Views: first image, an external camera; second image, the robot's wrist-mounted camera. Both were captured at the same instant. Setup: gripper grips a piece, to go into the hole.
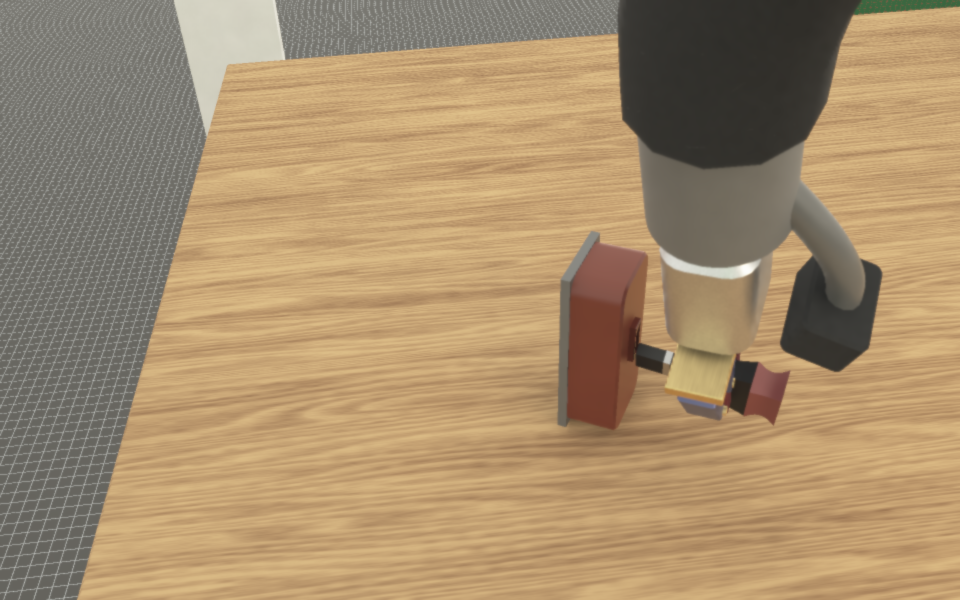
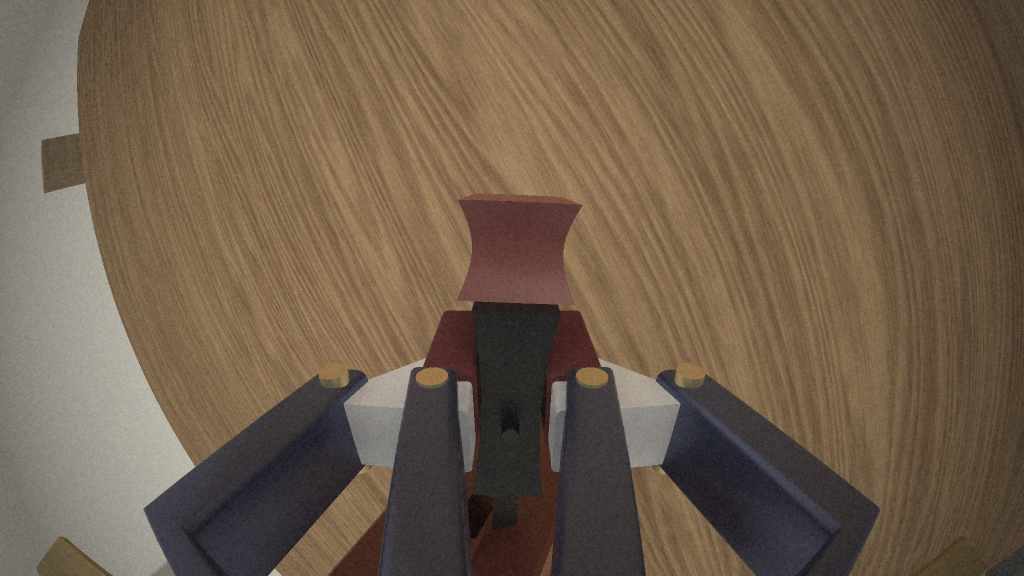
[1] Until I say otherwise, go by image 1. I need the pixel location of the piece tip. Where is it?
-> x=637, y=355
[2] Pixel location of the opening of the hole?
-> x=637, y=340
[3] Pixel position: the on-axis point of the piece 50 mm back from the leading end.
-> x=736, y=385
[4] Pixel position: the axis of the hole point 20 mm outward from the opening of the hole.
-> x=676, y=349
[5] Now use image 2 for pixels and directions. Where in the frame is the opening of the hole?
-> x=473, y=515
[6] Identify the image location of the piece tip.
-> x=505, y=506
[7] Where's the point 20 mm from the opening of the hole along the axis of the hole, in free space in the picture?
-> x=469, y=459
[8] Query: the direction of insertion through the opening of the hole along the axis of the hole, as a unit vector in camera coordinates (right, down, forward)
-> [-0.01, 0.95, 0.32]
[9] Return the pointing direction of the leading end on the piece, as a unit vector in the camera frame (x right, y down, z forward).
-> [-0.04, 0.96, 0.27]
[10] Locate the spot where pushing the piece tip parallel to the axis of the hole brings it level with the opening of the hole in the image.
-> x=504, y=511
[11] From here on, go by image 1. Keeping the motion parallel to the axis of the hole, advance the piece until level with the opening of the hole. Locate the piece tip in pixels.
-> x=633, y=354
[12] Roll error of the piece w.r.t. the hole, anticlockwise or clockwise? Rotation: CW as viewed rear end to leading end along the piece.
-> Anticlockwise
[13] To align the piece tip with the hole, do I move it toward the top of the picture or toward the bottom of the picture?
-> Up
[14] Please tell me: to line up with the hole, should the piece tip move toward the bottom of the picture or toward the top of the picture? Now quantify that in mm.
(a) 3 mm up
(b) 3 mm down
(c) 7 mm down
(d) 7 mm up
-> d
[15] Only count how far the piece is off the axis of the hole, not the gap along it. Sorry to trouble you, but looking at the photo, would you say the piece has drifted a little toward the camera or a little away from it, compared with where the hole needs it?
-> toward
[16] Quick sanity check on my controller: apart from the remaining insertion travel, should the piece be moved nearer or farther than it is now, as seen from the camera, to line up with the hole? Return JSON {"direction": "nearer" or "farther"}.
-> {"direction": "farther"}
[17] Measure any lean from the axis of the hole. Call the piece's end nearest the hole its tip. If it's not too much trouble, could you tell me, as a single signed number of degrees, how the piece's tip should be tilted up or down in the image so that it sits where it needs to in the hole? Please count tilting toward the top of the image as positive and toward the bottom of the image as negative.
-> -3°
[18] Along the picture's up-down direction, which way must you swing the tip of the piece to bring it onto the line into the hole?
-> Downward
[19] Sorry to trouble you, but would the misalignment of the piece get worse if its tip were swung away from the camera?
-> No
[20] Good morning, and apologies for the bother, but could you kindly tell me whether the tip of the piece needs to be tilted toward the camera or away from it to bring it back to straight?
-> Away
